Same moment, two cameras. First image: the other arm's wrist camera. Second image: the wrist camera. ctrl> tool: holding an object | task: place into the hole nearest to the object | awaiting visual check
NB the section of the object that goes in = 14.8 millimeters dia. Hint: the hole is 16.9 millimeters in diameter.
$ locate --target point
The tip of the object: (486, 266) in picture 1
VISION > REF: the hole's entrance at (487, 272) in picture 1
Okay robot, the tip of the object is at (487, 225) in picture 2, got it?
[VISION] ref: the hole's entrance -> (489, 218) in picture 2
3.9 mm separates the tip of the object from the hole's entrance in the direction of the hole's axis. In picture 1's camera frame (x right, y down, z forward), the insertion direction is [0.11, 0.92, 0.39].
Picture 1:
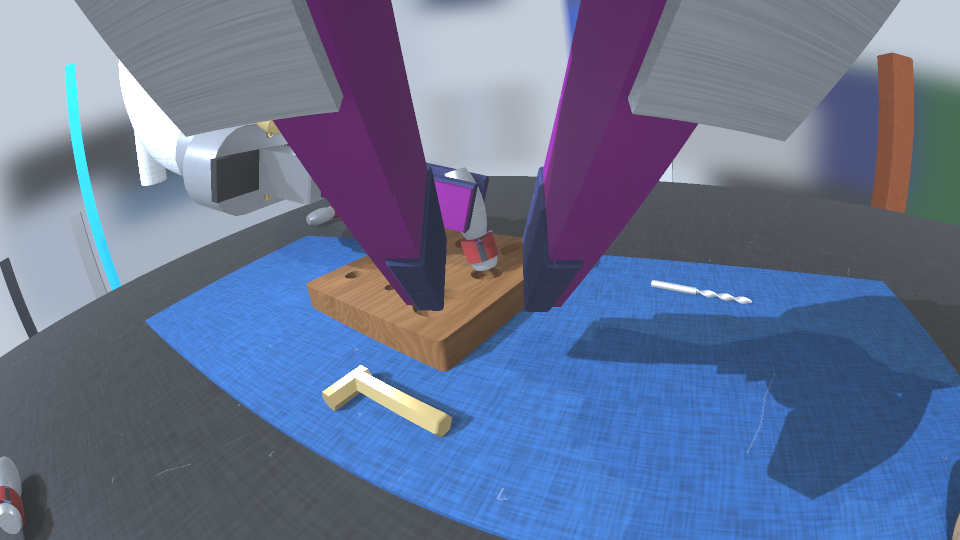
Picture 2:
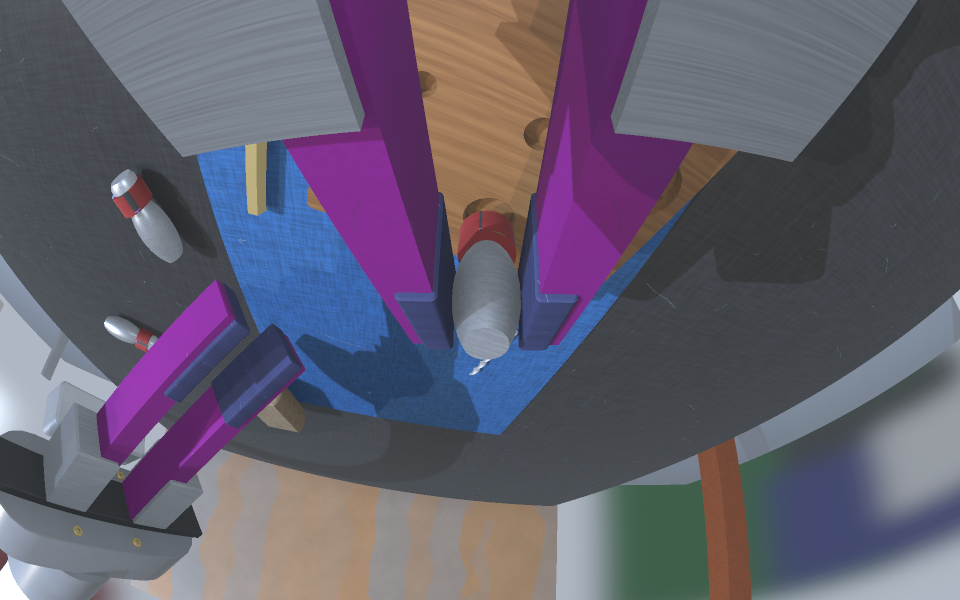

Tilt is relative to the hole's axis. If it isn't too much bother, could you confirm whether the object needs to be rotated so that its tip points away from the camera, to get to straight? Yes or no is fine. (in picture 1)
Yes

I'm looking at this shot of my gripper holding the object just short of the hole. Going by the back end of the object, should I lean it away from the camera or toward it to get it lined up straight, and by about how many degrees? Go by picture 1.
Toward the camera, 5°

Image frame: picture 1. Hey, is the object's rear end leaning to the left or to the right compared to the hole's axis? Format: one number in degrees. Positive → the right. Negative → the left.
-11

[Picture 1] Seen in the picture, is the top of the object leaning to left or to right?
left
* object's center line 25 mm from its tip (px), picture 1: (472, 224)
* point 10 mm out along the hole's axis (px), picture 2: (487, 238)
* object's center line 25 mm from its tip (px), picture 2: (486, 268)
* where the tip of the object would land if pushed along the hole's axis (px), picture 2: (487, 218)
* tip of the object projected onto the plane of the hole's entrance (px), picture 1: (486, 272)
